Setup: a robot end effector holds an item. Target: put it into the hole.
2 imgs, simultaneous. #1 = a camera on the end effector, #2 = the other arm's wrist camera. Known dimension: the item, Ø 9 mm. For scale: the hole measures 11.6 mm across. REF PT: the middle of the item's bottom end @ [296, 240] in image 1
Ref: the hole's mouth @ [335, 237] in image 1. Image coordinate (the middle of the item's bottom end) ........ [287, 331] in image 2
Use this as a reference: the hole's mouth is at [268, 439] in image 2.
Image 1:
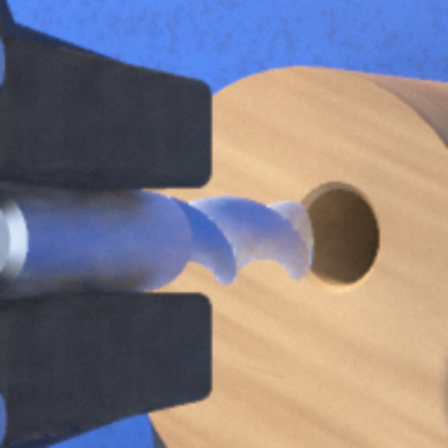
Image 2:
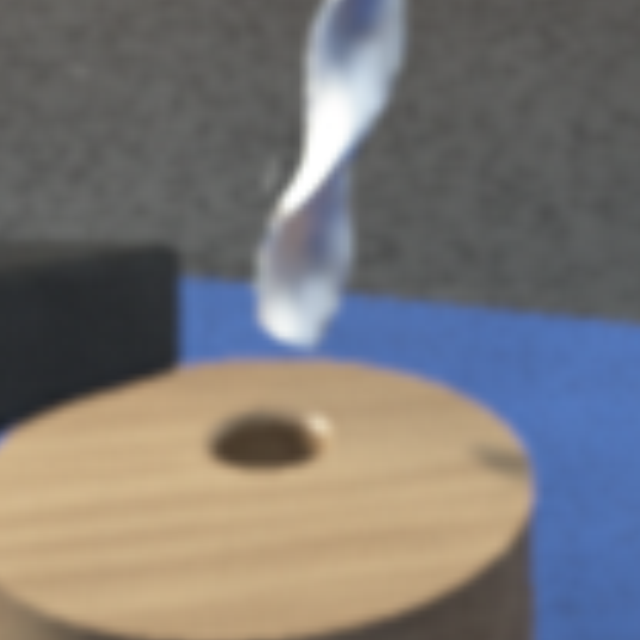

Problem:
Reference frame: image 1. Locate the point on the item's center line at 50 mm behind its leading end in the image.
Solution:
[111, 240]

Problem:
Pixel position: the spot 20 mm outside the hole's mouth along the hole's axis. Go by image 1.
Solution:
[229, 238]

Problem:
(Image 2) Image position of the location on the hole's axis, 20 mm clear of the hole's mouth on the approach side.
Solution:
[259, 258]

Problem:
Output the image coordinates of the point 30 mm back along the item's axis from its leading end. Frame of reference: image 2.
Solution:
[357, 43]

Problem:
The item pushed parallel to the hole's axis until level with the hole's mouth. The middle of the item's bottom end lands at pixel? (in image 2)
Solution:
[292, 432]

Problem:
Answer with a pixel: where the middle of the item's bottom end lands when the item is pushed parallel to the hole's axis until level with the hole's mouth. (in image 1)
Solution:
[353, 239]

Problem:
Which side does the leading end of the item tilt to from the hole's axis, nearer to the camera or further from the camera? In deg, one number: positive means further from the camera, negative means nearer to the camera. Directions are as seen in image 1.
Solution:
18

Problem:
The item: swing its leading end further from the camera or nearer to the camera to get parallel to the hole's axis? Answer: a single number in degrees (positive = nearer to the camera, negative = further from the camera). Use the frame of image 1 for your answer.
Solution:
18

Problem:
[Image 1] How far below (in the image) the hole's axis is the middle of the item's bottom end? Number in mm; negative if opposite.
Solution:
0.3

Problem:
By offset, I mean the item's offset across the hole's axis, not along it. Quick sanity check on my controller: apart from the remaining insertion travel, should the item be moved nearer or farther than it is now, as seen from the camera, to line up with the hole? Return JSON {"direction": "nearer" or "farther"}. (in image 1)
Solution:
{"direction": "farther"}

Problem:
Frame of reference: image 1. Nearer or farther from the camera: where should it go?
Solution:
farther

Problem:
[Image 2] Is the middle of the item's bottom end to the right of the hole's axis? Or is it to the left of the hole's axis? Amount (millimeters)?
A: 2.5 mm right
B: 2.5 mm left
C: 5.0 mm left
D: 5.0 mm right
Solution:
A

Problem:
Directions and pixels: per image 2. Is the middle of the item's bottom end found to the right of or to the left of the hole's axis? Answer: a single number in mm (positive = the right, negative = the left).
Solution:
2.5
